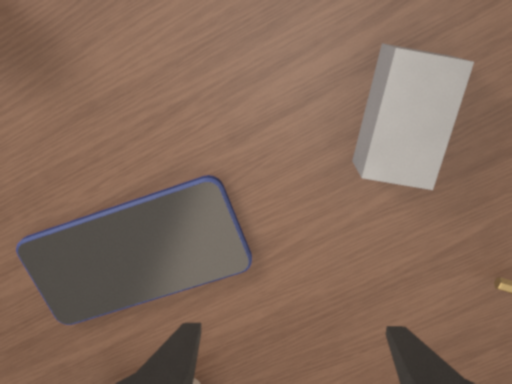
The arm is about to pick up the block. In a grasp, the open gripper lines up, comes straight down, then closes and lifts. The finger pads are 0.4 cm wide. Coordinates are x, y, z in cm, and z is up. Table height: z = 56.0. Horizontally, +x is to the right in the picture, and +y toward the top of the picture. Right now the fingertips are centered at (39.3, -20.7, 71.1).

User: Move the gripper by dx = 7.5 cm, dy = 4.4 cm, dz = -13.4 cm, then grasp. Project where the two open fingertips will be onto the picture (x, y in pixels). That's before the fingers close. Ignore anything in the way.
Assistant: (365, 111) and (475, 112)

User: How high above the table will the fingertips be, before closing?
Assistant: 1.6 cm

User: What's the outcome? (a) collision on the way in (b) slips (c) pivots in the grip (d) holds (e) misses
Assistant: d

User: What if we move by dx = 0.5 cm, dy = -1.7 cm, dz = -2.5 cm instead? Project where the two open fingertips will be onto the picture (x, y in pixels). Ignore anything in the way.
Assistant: (225, 323) and (380, 326)
